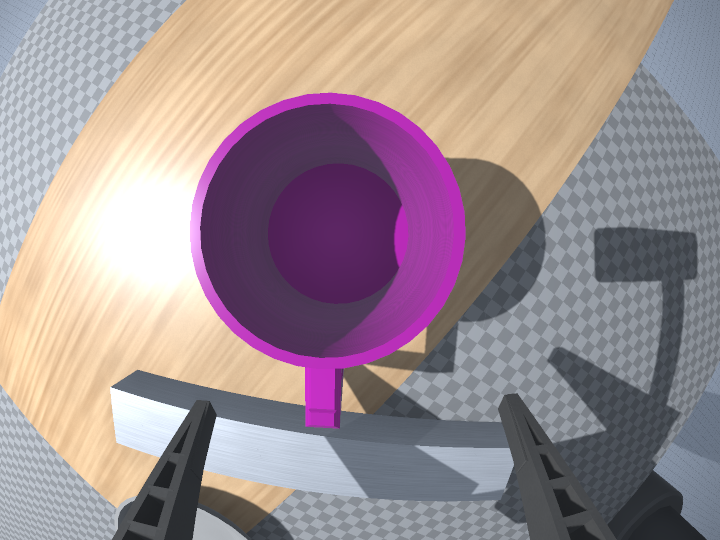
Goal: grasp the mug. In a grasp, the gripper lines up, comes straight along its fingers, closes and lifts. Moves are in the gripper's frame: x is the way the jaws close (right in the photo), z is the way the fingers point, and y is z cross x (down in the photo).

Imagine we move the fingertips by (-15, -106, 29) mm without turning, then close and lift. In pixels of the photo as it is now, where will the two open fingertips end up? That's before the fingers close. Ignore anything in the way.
(123, 94) and (491, 72)

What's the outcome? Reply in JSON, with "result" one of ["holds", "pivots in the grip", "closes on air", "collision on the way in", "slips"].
{"result": "closes on air"}

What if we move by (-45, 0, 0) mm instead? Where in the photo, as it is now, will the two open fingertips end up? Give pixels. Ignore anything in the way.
(116, 396) and (379, 411)

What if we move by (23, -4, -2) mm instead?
(271, 411) and (559, 393)
